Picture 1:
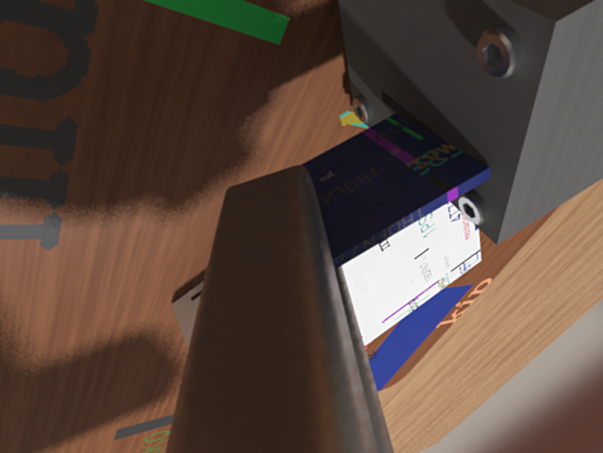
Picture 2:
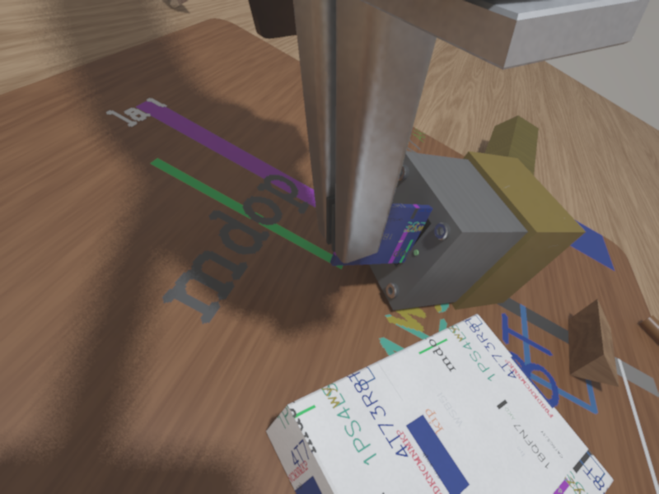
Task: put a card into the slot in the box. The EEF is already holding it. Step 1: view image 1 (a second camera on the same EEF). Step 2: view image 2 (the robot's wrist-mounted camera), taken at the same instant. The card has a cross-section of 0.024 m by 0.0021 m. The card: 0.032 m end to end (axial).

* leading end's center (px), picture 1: x=438, y=141
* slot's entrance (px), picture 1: x=422, y=128
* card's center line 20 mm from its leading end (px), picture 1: x=338, y=198
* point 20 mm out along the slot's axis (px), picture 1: x=326, y=183
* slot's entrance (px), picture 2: x=411, y=243
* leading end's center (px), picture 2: x=416, y=234
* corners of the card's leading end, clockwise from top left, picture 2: x=429, y=205, x=433, y=208, x=404, y=262, x=401, y=258
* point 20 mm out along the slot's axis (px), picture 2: x=367, y=244
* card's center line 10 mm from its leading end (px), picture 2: x=395, y=235
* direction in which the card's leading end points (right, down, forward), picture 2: [0.85, -0.02, 0.53]
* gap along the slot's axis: 0.02 cm
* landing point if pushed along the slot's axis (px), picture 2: x=417, y=234
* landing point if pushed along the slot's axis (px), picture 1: x=439, y=141

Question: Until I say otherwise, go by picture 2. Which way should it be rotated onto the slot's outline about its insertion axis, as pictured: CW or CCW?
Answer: CW

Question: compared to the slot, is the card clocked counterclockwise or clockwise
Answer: counterclockwise

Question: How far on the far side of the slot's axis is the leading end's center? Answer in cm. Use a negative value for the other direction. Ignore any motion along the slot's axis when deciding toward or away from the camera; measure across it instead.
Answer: -0.32

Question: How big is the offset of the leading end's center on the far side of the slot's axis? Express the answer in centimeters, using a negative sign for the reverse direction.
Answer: -0.32

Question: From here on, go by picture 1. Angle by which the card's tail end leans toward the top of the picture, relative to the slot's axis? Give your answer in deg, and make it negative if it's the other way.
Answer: 0.6

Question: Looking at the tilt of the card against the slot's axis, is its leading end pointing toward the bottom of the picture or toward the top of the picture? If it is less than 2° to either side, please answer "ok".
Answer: ok
